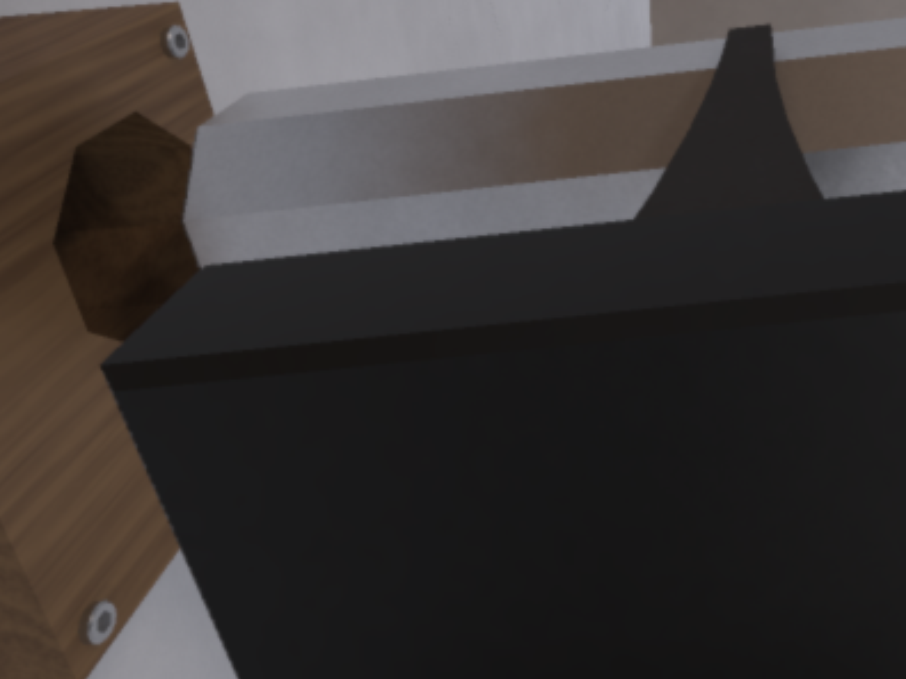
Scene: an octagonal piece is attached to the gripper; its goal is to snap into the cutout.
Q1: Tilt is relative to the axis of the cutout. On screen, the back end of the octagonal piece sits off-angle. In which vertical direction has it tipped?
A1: Up
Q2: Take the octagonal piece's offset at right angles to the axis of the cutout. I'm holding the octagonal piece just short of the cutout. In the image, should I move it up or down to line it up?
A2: down
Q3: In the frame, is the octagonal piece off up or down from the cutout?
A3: up
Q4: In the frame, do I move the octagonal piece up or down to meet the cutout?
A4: down
